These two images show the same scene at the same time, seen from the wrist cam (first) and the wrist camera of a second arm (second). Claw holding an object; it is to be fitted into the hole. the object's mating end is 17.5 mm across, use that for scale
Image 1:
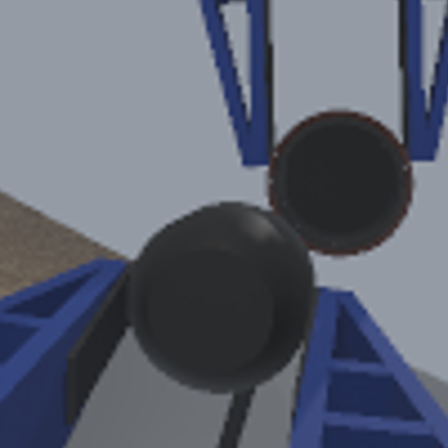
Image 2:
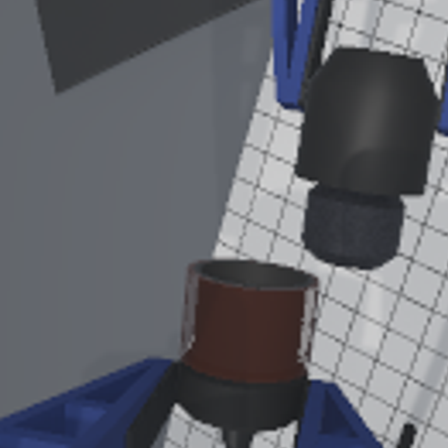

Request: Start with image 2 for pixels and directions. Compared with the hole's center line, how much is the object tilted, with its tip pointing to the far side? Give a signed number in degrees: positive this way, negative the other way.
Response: 1
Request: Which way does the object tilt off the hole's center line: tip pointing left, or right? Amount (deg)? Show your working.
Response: Tip at (347, 260)
30 mm back along its center line: (373, 93)
If it were straight, that would be at (370, 92)
The difference has a component of 3.7 px right
At about 5.75 px/mm, that's 3.7 / 5.75 = 0.6 mm
Its tail end leans asin(0.6 / 30) = 1° that way, so its tip points left
Final answer: left, 1°
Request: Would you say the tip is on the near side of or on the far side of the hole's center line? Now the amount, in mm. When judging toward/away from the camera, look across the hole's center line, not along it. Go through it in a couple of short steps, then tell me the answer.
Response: Tip at (347, 260), hole at (253, 273)
Gap along the axis ≈ 1.8 mm
Pushed straight in, it lands at (346, 270)
Its miss has a component of 14.4 px to the far side
Scale that way ≈ 1.2 px/mm
Offset = 14.4 / 1.2 = 12.0 mm
Final answer: far side, 12.0 mm
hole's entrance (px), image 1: (340, 183)
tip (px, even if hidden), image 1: (243, 272)
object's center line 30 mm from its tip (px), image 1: (218, 302)
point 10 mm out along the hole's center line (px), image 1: (340, 188)
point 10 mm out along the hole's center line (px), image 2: (260, 214)
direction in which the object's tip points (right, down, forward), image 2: [-0.16, 0.97, 0.19]
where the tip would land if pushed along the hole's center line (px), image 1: (244, 271)
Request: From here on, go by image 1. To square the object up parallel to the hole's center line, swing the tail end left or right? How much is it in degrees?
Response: right, 1°
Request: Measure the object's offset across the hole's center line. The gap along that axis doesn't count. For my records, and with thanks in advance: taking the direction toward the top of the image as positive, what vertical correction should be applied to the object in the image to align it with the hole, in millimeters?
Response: +13.3 mm
